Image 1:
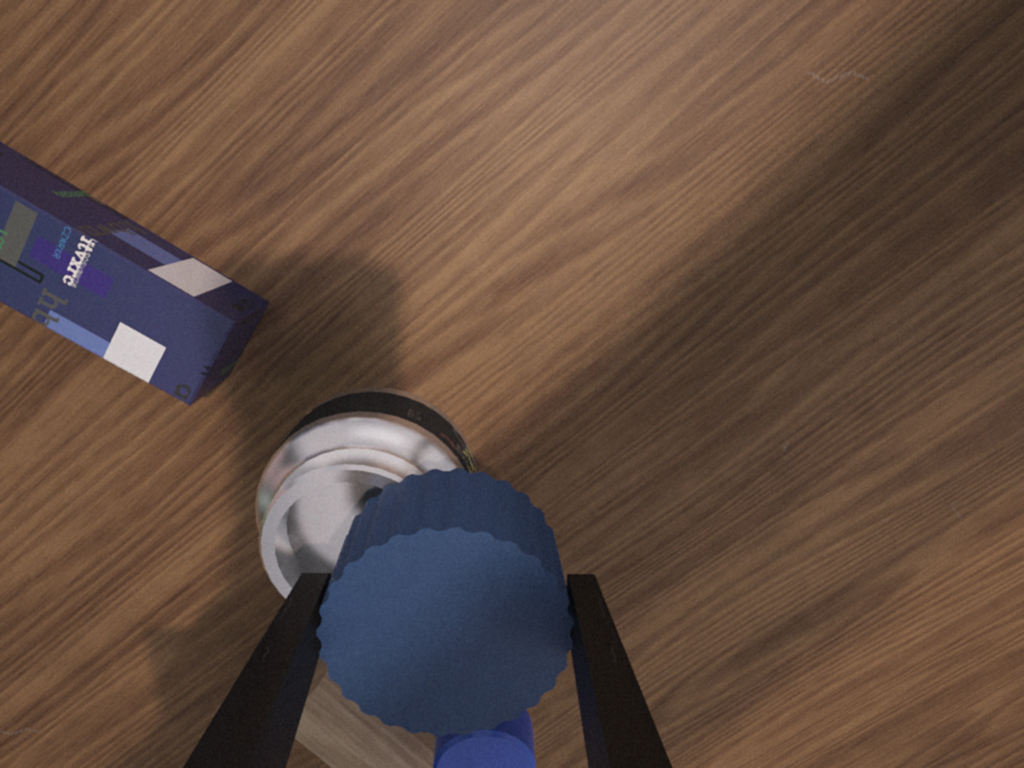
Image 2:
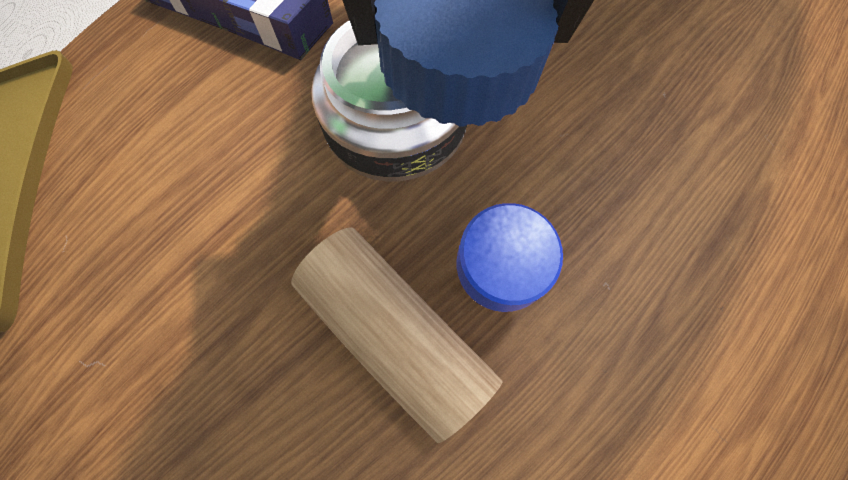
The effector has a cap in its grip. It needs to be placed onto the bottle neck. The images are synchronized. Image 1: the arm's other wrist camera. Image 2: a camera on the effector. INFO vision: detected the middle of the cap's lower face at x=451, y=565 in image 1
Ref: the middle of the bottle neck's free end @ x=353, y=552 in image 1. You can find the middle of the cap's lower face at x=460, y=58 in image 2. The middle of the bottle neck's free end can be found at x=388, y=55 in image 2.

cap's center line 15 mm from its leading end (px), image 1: x=448, y=608
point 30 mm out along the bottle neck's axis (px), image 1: x=319, y=647
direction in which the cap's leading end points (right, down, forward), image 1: [-0.04, -0.32, 0.95]
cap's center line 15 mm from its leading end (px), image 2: x=464, y=26
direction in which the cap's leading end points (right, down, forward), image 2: [-0.02, 0.28, 0.96]
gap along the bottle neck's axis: 0.6 mm
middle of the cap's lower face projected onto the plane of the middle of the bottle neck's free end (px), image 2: x=460, y=59
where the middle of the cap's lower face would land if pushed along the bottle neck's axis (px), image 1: x=451, y=563
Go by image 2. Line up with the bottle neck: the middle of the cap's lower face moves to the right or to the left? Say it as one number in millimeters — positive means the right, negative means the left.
-22.5
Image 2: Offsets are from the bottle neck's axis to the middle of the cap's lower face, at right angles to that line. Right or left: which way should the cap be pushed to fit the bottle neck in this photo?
It should be pushed to the left.
